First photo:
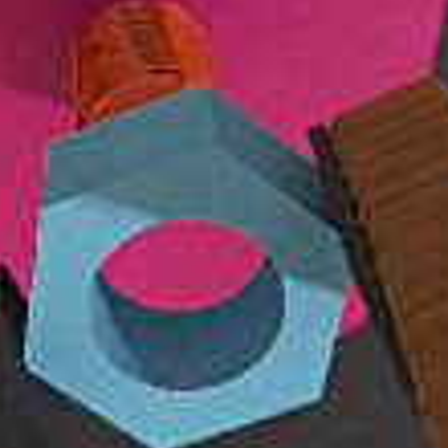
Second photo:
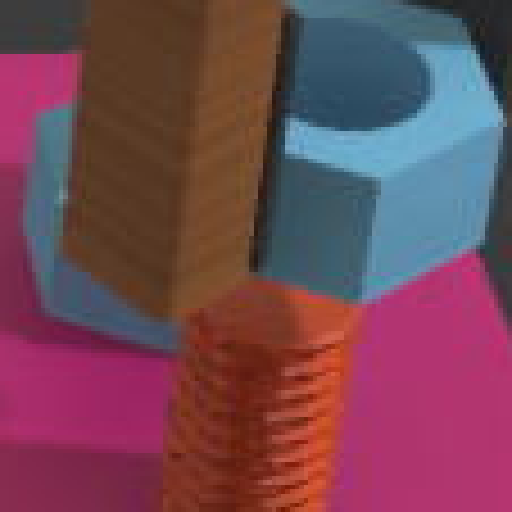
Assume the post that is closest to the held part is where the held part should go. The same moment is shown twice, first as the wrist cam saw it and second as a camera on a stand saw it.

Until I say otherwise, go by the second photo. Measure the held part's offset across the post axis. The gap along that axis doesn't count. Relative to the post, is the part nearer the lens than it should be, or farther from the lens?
Nearer

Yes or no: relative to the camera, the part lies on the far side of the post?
No

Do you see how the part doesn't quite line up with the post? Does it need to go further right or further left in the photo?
It needs to go further left.
